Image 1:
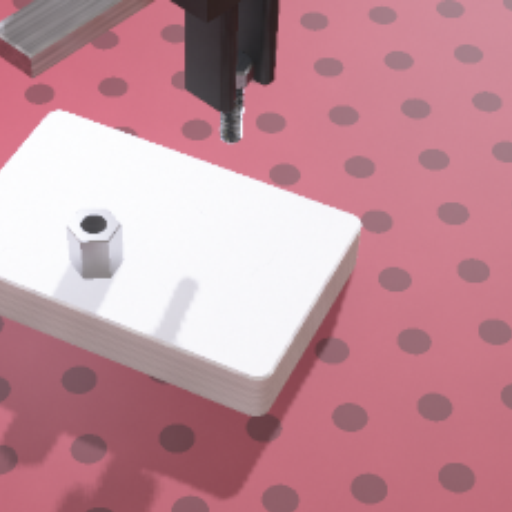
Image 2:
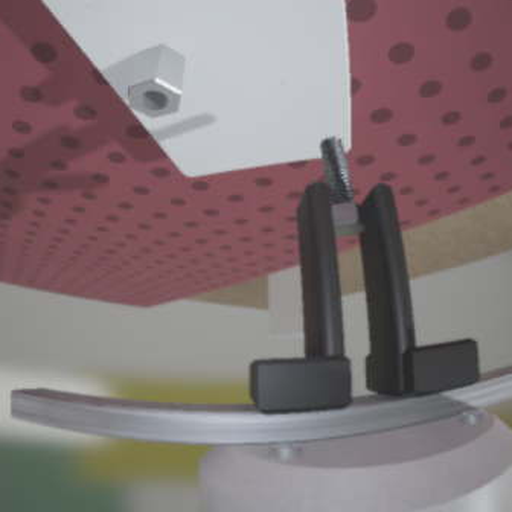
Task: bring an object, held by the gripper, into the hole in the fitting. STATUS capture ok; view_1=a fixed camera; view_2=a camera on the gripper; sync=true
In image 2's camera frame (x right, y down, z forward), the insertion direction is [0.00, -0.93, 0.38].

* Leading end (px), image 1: (230, 136)
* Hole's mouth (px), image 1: (93, 224)
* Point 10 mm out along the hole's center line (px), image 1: (91, 194)
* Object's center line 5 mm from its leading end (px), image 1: (231, 121)
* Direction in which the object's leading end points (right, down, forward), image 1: [-0.03, 0.53, 0.85]
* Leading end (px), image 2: (331, 142)
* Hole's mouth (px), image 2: (153, 100)
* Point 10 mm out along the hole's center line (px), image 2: (148, 133)
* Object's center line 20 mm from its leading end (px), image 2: (343, 216)
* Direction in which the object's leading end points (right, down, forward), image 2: [-0.01, -0.93, 0.38]
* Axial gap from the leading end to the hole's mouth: 6 mm
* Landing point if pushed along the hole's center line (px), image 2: (327, 122)
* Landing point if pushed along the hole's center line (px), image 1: (230, 155)
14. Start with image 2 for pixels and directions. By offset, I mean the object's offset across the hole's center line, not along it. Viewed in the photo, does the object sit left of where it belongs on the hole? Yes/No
No
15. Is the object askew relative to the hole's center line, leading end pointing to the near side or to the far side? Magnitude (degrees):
0°
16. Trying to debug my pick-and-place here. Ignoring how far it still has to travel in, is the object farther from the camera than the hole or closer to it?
Farther
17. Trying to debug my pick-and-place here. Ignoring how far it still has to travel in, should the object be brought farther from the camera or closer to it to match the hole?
Closer
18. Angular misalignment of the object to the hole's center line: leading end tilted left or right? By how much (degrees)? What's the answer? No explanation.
0°
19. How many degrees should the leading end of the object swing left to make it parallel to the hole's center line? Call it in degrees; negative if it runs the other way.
0
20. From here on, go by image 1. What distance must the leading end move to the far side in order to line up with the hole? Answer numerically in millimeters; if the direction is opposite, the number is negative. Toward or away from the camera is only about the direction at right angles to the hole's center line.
-25
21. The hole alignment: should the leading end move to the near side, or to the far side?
Near side
